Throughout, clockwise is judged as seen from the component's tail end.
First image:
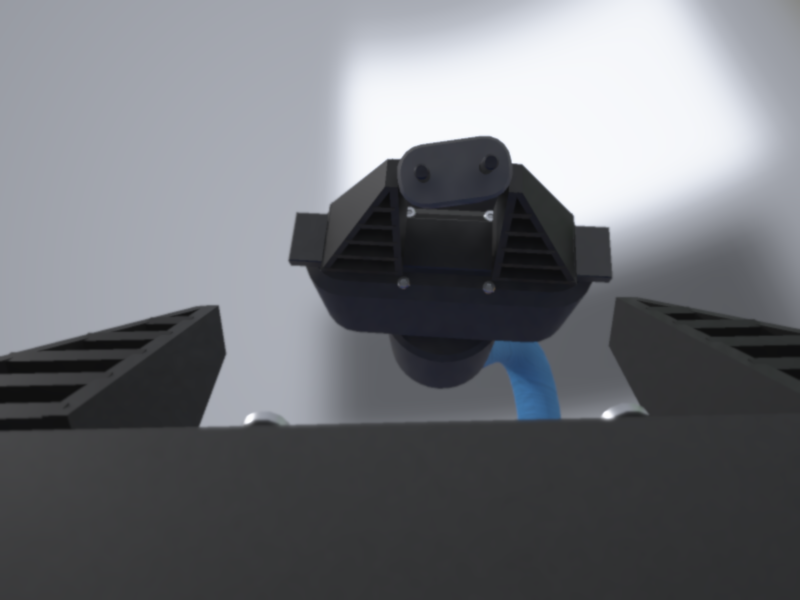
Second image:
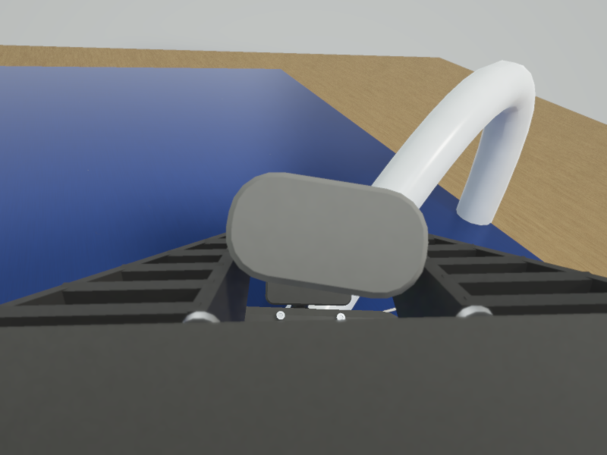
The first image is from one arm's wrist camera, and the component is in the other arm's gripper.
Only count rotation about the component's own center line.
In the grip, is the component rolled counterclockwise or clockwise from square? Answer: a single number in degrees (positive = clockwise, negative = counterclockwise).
10.1
